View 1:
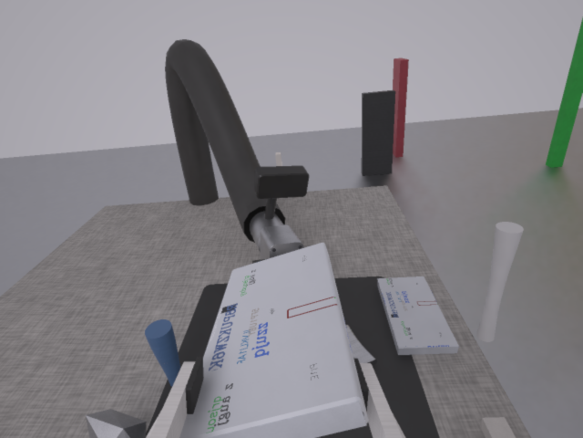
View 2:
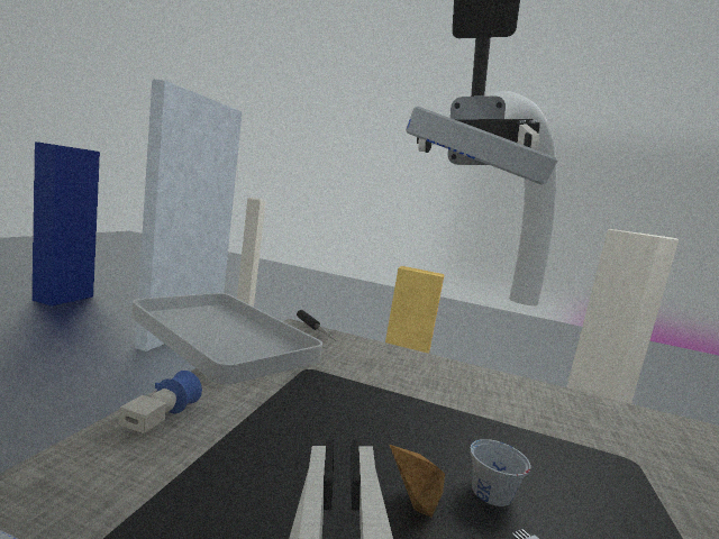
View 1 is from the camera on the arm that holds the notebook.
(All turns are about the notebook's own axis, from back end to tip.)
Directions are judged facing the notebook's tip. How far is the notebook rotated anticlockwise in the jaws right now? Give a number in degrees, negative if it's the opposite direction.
-20

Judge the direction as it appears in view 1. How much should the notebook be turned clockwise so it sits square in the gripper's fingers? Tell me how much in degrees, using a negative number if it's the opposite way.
20

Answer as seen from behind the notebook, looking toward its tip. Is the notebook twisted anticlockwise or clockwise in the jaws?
anticlockwise
